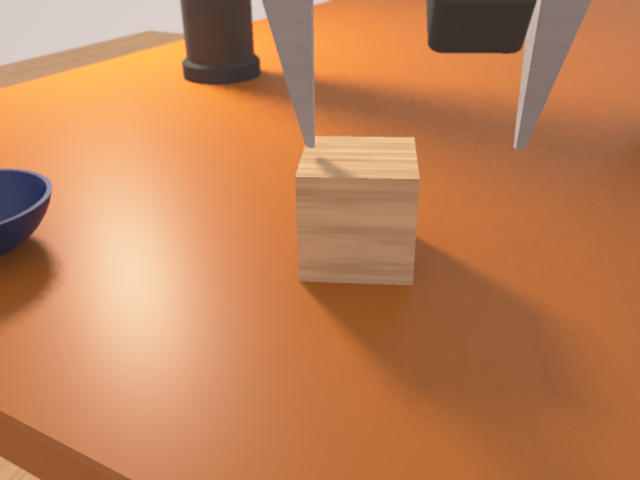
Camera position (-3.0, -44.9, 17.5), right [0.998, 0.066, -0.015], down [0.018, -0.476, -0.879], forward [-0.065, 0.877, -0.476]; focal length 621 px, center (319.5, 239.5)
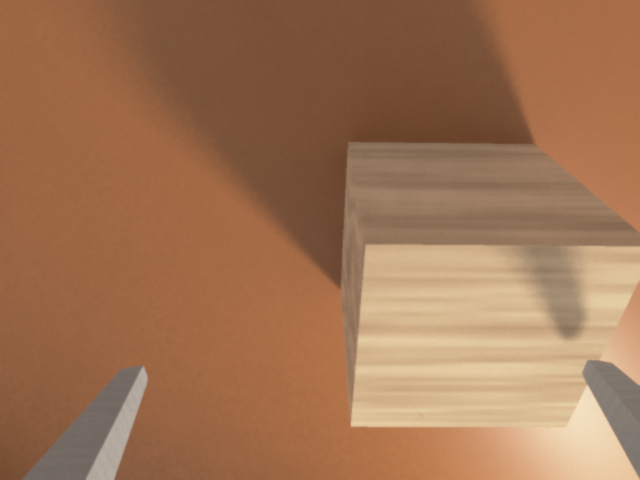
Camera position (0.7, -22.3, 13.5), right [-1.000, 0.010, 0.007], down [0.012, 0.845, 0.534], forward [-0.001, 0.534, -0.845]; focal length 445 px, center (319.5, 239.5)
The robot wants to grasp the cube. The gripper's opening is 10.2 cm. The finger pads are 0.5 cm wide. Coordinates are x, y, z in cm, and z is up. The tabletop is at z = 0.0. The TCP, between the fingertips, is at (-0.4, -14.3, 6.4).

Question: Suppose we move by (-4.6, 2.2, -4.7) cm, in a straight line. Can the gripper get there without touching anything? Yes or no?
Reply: No

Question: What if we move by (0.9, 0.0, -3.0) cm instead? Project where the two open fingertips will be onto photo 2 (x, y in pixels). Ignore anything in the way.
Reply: (150, 290) and (501, 285)

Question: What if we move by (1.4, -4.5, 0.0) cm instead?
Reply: (13, 201) and (584, 193)

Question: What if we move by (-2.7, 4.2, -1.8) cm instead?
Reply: (278, 417) and (600, 413)

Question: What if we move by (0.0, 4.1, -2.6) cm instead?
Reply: (198, 394) and (506, 390)

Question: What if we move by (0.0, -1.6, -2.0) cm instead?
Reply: (158, 266) and (562, 261)

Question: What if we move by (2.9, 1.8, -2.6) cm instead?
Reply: (89, 347) and (426, 342)
